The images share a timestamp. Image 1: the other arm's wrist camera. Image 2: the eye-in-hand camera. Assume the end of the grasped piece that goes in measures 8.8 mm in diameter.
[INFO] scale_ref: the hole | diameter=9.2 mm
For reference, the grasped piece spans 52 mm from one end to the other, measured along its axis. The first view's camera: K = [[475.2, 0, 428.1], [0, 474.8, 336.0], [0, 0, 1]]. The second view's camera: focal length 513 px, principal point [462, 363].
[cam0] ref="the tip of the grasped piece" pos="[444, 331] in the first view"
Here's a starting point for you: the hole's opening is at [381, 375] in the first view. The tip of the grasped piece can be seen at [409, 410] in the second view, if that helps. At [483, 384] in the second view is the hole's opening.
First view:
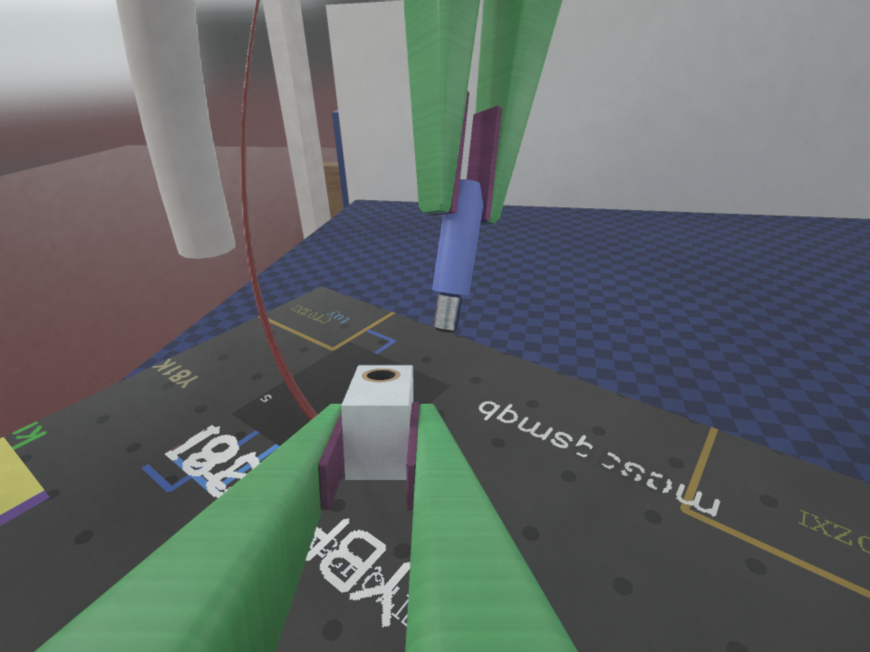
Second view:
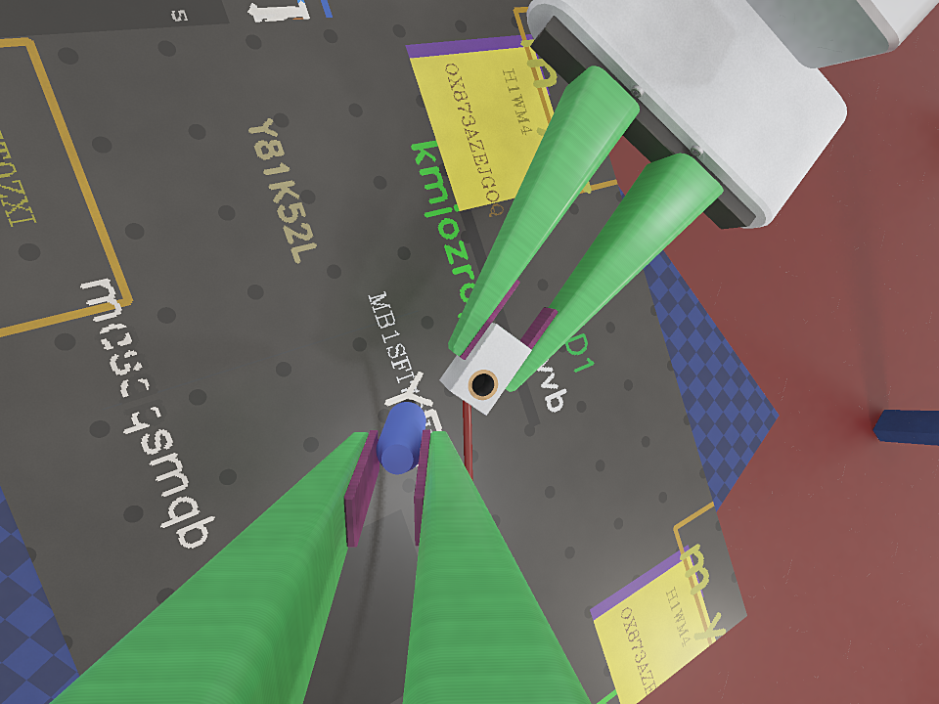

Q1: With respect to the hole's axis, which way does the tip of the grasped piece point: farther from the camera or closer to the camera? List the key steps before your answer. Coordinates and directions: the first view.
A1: If it were straight, the grasped piece would be seen about 75° from end-on
It's seen about 82° from end-on
Its rear end leans 82 - 75 = 7° farther from the camera, so its tip points closer to the camera
Answer: Closer

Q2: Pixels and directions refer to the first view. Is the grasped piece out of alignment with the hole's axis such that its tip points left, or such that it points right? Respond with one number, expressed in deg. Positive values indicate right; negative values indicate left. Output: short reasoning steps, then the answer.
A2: Tip at [444, 331]
50 mm back along its center line: [466, 187]
If it were straight, that would be at [446, 184]
The difference has a component of 22.0 px right
At about 2.99 px/mm, that's 22.0 / 2.99 = 7.4 mm
Its rear end leans asin(7.4 / 50) = 9° that way, so its tip points left
Answer: -9

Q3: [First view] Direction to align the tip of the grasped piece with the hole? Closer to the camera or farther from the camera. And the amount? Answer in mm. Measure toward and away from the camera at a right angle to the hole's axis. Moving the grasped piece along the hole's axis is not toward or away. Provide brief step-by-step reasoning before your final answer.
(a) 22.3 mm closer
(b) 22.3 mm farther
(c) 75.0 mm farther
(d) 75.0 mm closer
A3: The first view: tip at [444, 331], hole at [381, 375]
The second view: tip at [409, 410], hole at [483, 384]
Let g be the gap along the axis, d the offset away from the first view's camera, and s the offset to the right in the first view
s ≈ 21.4 mm
In the first view it looks 14.8 mm out along the axis: 0.94 g + 0.35 d - 0.03 s = 14.8
In the second view it looks 23.4 mm across the axis (down is positive): 1.0 d + 0.05 s = 23.4
Solving: g = 8.1 mm, d = 22.3 mm
Answer: a

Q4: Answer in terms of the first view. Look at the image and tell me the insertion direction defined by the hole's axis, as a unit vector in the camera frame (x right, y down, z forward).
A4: [0.00, 0.96, 0.28]

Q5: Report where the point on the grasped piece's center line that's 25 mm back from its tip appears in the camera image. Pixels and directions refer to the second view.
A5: [404, 430]

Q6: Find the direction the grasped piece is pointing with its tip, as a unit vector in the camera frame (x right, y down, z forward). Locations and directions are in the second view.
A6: [-0.04, -0.17, 0.99]

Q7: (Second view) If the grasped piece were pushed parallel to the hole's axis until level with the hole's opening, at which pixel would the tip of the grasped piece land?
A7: [406, 404]

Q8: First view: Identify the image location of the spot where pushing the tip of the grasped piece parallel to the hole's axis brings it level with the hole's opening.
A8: [444, 352]

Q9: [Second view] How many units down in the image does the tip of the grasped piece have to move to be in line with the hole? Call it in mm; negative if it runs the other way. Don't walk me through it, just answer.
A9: -6.4

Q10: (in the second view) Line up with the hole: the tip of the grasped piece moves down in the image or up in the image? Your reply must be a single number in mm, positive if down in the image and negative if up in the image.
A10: -6.4
